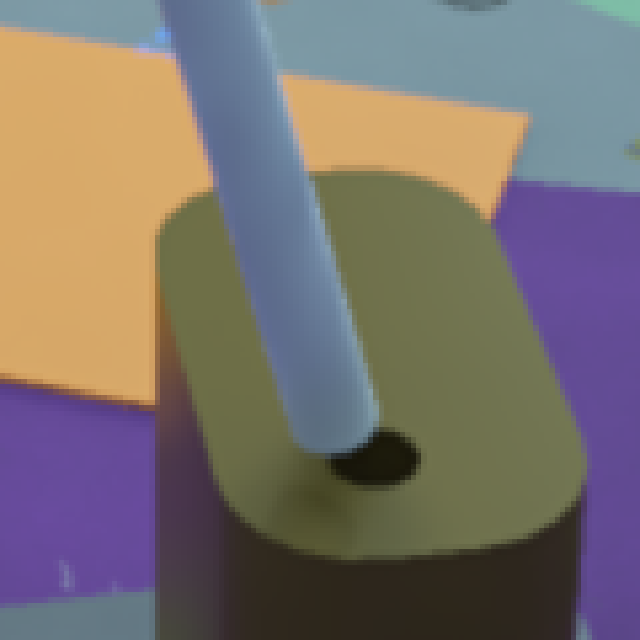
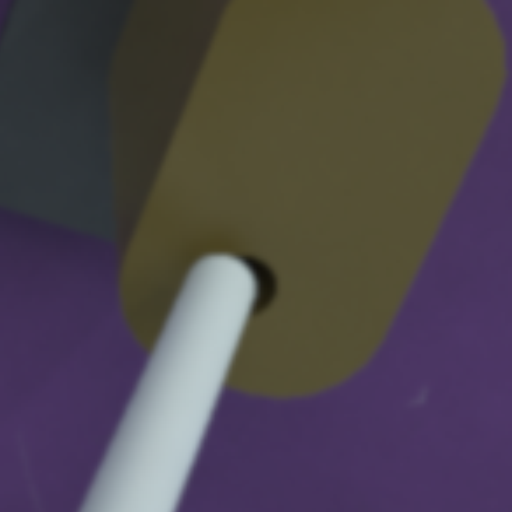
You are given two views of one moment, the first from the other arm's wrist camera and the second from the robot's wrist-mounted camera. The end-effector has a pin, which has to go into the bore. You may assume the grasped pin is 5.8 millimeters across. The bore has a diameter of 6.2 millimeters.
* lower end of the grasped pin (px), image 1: [334, 421]
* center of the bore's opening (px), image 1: [373, 457]
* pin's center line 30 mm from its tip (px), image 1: [232, 82]
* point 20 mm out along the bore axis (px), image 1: [381, 208]
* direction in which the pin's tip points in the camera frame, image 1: [0.25, 0.80, 0.55]
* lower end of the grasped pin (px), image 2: [220, 286]
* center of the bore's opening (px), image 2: [241, 287]
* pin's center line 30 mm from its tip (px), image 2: [141, 476]
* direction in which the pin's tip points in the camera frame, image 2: [0.27, -0.46, 0.85]
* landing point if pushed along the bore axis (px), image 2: [218, 271]
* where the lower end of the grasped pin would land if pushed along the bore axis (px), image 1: [333, 454]

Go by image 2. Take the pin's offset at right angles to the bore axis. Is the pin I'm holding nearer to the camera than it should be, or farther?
It's nearer than it should be.

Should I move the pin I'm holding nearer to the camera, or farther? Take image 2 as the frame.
I should move it farther.

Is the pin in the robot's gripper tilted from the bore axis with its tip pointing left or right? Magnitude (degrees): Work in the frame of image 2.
right, 15°

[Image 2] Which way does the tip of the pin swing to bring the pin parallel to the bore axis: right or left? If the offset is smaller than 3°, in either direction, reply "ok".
left

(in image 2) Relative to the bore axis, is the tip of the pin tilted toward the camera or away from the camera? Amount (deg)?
away, 4°

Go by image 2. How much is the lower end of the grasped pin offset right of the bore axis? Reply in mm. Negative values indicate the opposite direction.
-1.8

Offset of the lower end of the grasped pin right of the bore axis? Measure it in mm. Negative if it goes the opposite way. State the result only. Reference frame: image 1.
-2.6

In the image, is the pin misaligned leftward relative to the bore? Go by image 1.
Yes
